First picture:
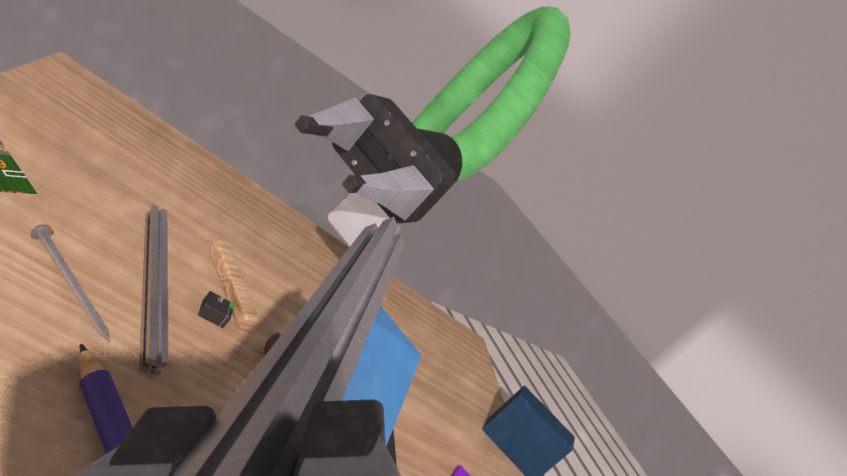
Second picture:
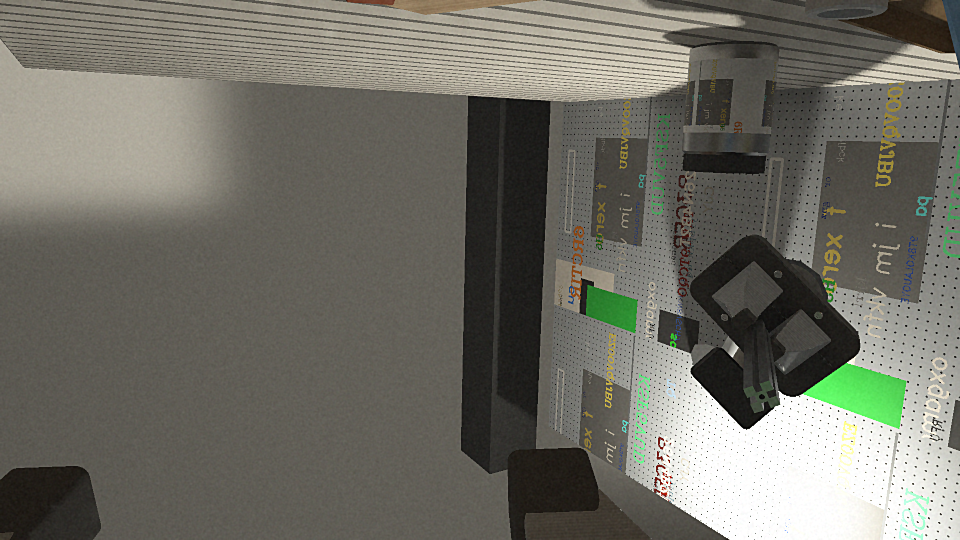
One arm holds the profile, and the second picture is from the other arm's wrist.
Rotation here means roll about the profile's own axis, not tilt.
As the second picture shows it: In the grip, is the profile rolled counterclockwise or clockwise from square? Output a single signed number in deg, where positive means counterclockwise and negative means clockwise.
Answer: -19

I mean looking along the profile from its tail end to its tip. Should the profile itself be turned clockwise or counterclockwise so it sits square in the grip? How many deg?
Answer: 19° clockwise

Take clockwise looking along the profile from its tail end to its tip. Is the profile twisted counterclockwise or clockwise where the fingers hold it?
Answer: Counterclockwise

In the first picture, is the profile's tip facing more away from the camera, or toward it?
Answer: Away
